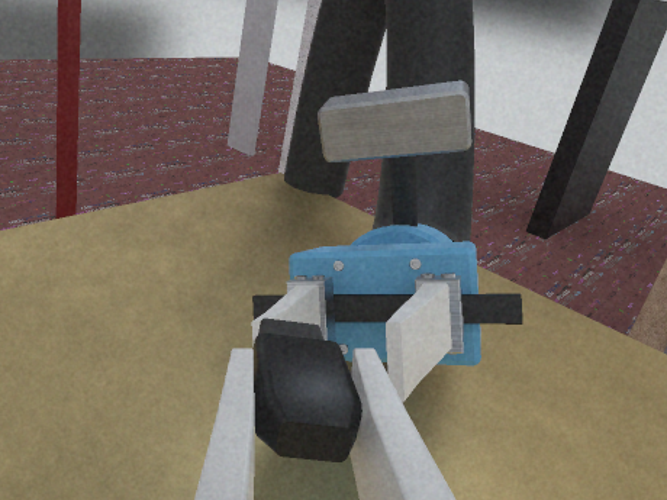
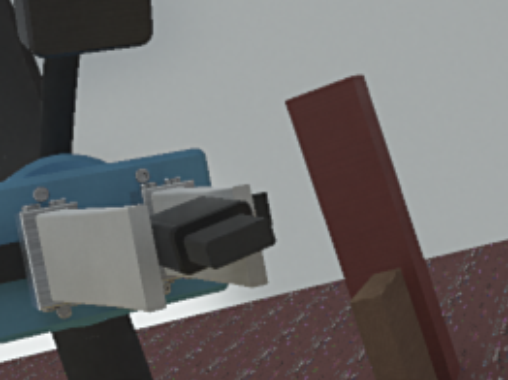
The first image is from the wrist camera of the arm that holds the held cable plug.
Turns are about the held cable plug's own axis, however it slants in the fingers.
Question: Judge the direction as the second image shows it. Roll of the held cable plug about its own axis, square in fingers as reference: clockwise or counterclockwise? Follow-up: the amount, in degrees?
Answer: counterclockwise, 9°
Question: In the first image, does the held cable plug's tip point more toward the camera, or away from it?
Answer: away
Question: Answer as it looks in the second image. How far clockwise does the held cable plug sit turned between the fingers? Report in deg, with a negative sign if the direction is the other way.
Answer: -9
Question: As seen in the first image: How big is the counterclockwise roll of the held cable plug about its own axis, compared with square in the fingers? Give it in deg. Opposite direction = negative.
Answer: -9
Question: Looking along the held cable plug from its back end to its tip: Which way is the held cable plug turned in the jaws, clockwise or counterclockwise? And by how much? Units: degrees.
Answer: clockwise, 9°
